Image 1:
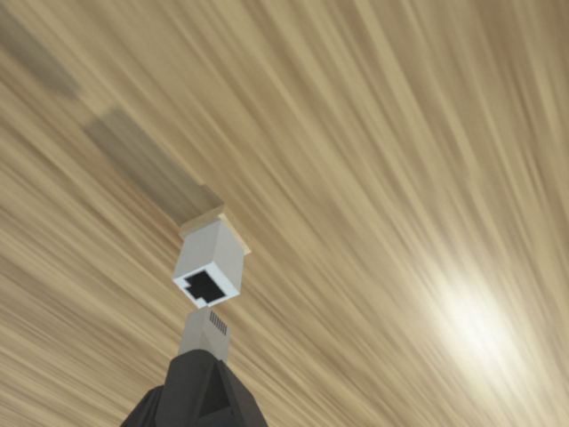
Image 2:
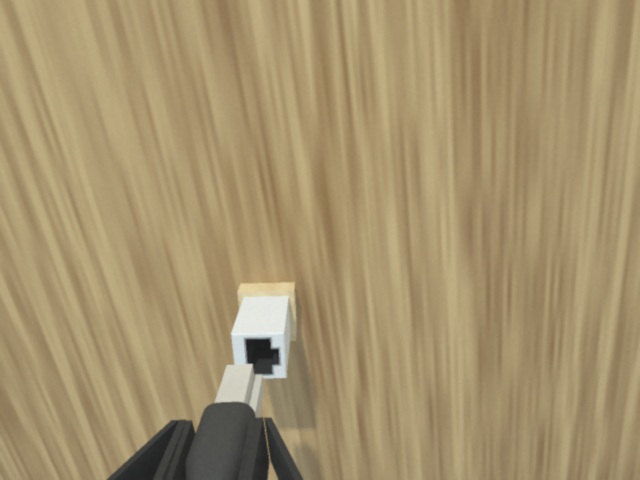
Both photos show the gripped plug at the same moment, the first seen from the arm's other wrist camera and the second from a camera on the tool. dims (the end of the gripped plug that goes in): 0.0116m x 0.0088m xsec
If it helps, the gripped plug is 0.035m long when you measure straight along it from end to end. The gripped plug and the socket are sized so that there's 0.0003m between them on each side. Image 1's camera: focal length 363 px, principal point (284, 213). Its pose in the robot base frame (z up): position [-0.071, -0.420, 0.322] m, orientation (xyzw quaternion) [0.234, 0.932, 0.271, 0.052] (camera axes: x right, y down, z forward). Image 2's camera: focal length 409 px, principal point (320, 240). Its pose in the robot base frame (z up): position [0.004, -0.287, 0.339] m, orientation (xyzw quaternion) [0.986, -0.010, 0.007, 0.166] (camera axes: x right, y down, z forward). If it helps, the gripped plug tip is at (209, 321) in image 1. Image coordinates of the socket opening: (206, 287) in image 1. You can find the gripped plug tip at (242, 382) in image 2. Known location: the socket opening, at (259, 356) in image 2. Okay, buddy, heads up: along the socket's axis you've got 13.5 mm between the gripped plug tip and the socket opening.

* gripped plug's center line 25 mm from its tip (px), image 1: (194, 407)
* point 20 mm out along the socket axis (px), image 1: (194, 339)
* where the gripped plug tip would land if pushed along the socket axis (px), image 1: (216, 287)
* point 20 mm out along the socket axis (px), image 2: (249, 405)
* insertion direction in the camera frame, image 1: [-0.03, -0.53, 0.85]
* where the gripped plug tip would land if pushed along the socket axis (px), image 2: (249, 352)
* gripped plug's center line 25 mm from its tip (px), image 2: (221, 463)
